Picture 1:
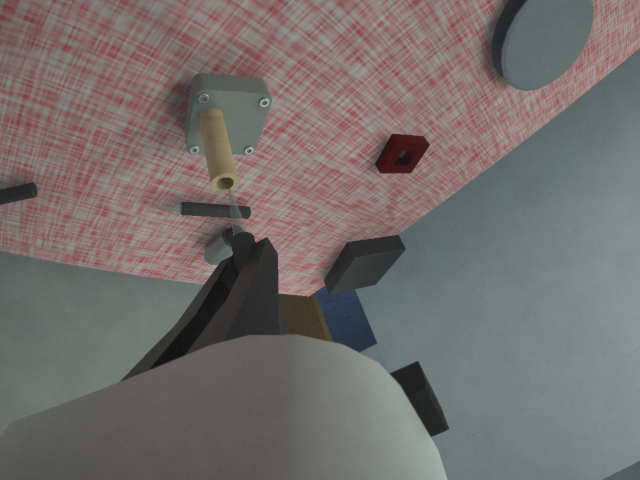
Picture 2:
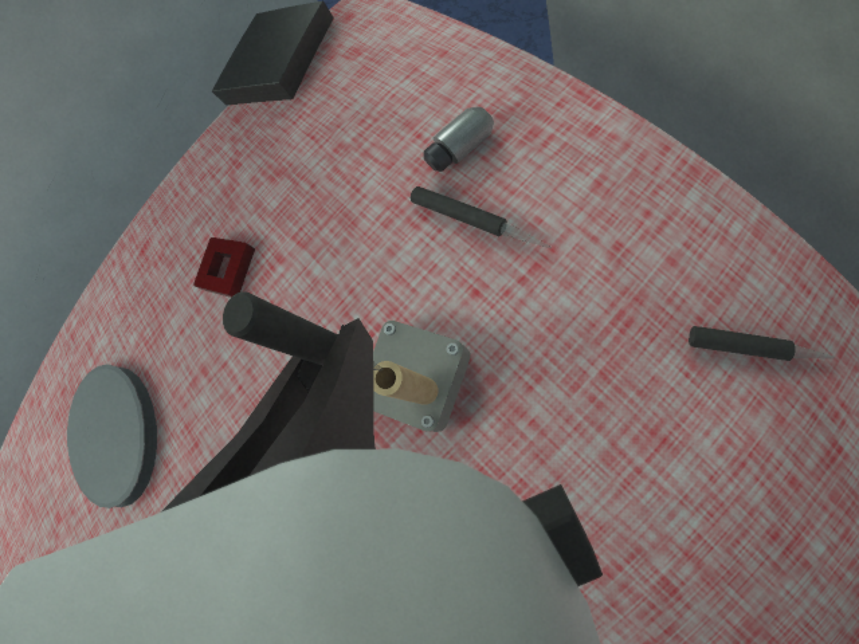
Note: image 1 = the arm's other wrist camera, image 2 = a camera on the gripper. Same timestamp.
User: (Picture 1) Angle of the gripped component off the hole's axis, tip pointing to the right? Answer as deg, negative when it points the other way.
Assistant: 0.0
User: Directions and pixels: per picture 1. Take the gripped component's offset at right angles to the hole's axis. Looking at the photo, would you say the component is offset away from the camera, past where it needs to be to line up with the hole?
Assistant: Yes
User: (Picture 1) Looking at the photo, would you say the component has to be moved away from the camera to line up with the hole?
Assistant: No
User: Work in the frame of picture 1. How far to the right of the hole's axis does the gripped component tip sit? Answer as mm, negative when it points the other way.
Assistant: 1.6
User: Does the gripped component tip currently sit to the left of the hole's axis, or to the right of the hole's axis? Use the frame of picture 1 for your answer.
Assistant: Right
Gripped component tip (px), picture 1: (229, 189)
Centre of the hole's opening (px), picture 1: (225, 183)
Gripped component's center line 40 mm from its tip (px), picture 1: (245, 252)
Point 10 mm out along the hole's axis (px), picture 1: (228, 198)
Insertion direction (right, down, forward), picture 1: [-0.33, -0.82, 0.48]
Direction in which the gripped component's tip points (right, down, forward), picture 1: [-0.33, -0.82, 0.48]
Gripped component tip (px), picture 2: (381, 369)
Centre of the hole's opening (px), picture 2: (385, 378)
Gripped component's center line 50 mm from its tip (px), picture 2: (325, 347)
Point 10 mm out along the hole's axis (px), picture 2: (376, 375)
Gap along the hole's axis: 1.2 mm
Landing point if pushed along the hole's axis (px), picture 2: (382, 369)
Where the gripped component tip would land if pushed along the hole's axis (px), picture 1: (229, 187)
